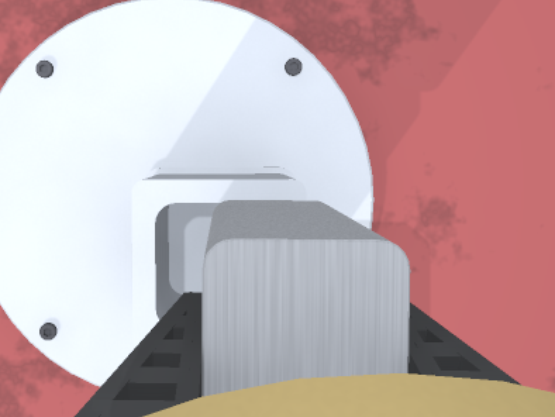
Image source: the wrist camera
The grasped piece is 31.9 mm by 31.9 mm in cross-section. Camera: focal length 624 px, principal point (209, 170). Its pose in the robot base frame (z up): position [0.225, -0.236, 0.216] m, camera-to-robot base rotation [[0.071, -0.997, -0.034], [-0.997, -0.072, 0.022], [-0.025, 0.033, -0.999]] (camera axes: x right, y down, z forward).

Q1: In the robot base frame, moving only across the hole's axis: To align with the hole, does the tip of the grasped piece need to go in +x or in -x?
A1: -x
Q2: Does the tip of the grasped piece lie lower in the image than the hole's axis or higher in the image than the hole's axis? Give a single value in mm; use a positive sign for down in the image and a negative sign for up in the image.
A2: -1.8
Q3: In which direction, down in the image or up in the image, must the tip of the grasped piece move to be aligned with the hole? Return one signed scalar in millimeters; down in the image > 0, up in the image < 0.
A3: 1.8
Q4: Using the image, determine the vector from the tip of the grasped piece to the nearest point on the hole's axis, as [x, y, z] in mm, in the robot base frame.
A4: [-2.8, 13.9, 0.0]
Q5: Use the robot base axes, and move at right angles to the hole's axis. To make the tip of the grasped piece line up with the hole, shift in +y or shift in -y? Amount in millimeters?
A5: +y, 13.9 mm
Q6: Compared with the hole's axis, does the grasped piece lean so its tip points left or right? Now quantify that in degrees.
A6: 0°
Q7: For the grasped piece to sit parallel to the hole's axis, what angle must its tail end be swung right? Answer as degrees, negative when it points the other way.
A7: 0
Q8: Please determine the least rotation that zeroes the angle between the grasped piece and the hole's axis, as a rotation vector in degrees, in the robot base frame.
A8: [0, 0, 0]
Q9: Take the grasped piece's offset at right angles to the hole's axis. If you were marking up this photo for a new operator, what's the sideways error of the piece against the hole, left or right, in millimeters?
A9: Right, 14.0 mm
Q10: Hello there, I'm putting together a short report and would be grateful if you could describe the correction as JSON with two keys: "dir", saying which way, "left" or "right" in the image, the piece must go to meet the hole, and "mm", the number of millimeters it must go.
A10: {"dir": "left", "mm": 14.0}
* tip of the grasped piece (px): (271, 260)
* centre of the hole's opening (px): (218, 266)
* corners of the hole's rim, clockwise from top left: (154, 202), (282, 202), (283, 329), (155, 329)
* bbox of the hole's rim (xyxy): [154, 202, 283, 329]
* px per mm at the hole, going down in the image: 3.7
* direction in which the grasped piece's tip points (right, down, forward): [0.02, -0.04, 1.00]
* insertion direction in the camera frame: [0.02, -0.03, 1.00]
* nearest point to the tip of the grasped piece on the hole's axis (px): (218, 266)
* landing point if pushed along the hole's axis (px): (271, 259)
